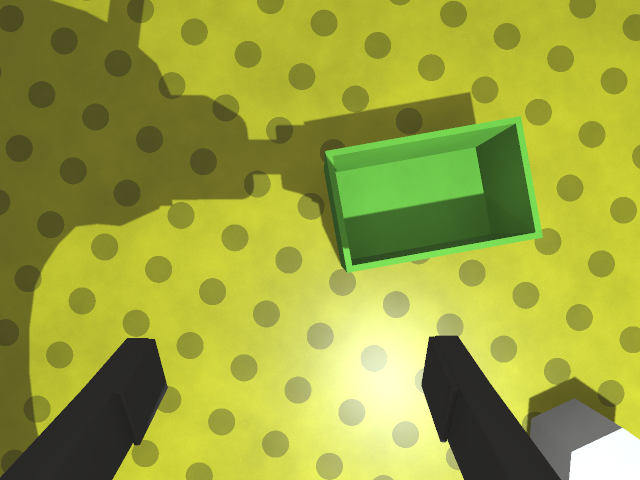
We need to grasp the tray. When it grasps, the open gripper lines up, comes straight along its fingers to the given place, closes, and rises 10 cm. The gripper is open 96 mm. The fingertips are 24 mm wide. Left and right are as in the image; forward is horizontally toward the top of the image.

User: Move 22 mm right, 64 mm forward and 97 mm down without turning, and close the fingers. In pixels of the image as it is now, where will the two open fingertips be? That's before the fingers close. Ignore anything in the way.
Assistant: (264, 211) and (412, 209)

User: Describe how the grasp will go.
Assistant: It's held firmly, and lifts cleanly.
